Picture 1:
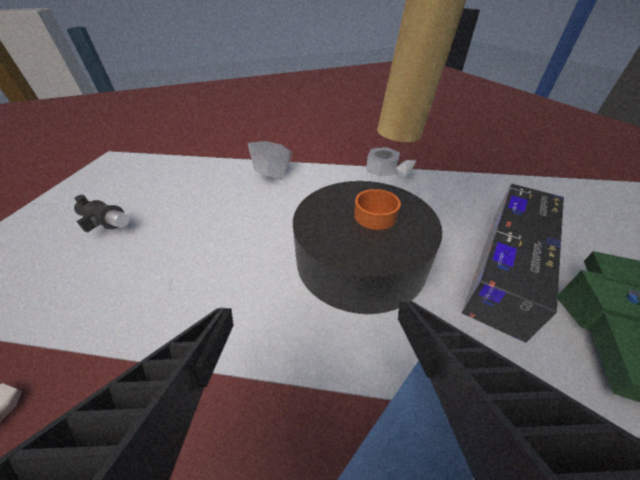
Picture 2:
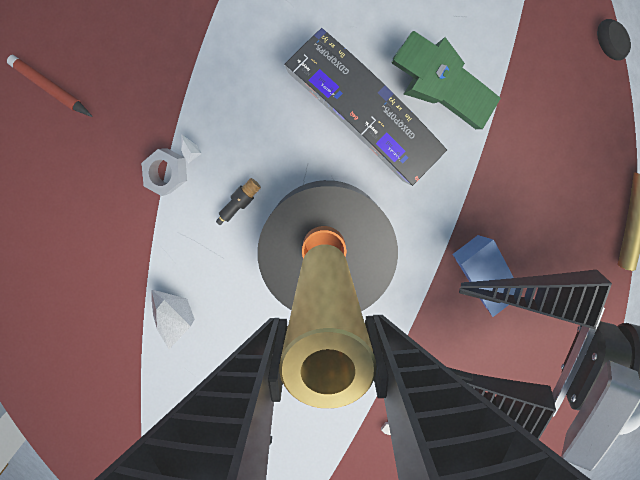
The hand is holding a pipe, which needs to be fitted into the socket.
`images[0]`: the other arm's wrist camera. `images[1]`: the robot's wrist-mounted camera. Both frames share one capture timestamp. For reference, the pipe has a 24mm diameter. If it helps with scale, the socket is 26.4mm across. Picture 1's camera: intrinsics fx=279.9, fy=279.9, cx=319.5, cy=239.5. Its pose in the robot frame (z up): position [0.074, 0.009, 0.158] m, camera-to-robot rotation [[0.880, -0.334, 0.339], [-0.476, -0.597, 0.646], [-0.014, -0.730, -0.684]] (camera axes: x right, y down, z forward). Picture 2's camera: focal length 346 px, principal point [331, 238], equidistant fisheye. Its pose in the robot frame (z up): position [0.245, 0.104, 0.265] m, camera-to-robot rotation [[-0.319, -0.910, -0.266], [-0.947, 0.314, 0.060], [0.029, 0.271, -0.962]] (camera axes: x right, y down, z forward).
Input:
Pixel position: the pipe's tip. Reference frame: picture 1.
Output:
[398, 133]
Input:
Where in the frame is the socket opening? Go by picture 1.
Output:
[377, 201]
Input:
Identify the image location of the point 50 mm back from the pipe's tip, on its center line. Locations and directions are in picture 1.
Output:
[430, 18]
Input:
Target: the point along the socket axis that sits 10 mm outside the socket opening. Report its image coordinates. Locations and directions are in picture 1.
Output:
[379, 188]
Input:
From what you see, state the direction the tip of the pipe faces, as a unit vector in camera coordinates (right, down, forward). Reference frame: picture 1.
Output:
[-0.08, 0.74, 0.67]
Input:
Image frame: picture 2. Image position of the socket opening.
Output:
[324, 251]
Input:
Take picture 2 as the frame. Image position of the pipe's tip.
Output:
[324, 266]
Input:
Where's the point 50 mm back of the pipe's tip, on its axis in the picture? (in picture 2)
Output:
[325, 299]
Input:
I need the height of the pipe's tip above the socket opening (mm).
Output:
44.8 mm
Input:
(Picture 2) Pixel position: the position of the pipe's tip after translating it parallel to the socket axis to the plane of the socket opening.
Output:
[323, 242]
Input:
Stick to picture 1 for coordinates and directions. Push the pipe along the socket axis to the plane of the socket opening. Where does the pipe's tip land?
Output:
[386, 200]
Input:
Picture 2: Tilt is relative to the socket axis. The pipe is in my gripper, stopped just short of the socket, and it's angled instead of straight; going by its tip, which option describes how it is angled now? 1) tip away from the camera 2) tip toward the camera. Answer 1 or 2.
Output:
1
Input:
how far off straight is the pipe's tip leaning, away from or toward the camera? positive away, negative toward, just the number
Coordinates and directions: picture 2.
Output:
+6°
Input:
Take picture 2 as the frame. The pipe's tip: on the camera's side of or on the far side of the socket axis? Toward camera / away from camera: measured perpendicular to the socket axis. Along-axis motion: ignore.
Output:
camera's side
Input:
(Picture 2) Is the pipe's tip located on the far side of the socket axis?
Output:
no
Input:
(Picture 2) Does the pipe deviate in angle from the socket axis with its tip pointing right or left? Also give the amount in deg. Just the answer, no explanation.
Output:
0°
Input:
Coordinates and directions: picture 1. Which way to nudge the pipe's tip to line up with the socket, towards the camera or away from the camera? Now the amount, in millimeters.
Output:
towards, 2.7 mm
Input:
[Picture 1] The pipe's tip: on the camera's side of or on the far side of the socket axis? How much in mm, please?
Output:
far side, 2.7 mm
